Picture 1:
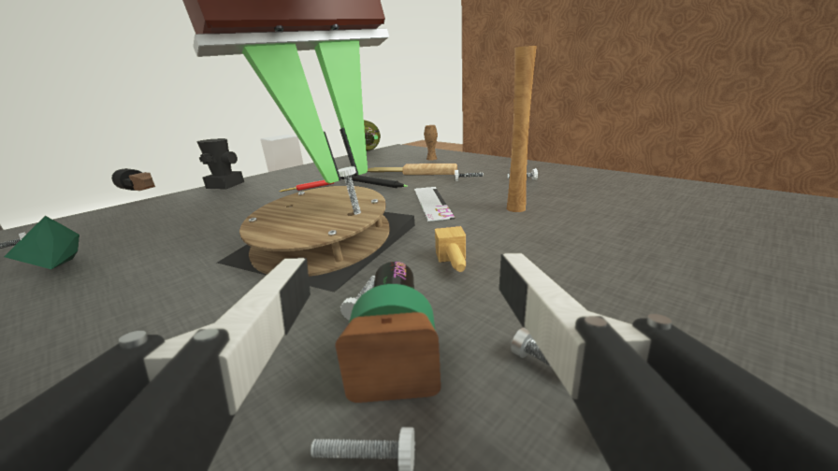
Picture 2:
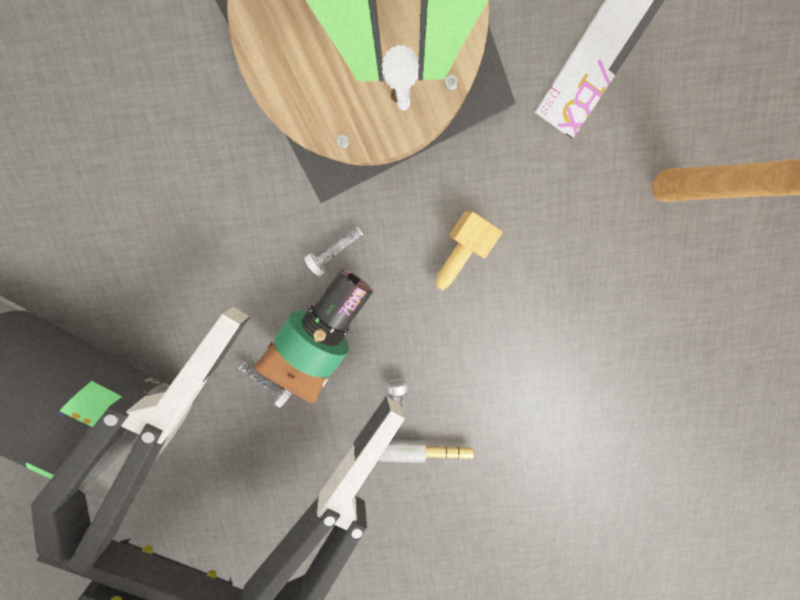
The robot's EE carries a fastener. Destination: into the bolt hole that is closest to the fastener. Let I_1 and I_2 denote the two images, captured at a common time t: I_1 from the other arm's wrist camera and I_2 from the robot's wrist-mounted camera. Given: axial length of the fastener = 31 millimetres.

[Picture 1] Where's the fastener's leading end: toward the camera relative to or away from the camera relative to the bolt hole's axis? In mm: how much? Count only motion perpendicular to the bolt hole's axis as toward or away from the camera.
Toward, 2.1 mm

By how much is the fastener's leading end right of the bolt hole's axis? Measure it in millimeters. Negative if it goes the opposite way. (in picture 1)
3.9

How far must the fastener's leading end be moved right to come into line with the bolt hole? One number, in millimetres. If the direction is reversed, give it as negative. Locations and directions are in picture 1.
-3.9

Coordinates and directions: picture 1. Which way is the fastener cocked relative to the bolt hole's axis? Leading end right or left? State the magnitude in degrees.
Right, 3°

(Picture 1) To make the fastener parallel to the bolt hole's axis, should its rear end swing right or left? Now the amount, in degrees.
Right, 3°

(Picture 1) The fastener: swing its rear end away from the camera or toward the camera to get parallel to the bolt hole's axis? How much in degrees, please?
Toward, 8°

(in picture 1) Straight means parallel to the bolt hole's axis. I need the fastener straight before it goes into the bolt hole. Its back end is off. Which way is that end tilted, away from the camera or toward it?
Away from the camera.
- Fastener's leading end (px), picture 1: [357, 213]
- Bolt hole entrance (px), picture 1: [351, 213]
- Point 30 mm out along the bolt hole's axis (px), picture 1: [342, 172]
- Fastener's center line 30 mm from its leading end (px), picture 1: [345, 170]
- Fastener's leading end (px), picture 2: [403, 103]
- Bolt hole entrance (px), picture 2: [397, 94]
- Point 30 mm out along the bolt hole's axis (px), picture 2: [391, 70]
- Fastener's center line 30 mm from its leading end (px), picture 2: [400, 67]
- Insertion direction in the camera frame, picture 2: [0.05, -0.30, 0.95]
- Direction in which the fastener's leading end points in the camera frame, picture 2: [0.05, -0.16, 0.99]
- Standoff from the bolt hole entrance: 0.4 mm
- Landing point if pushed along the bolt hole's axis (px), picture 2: [404, 104]
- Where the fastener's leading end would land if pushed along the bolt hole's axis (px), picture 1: [357, 213]
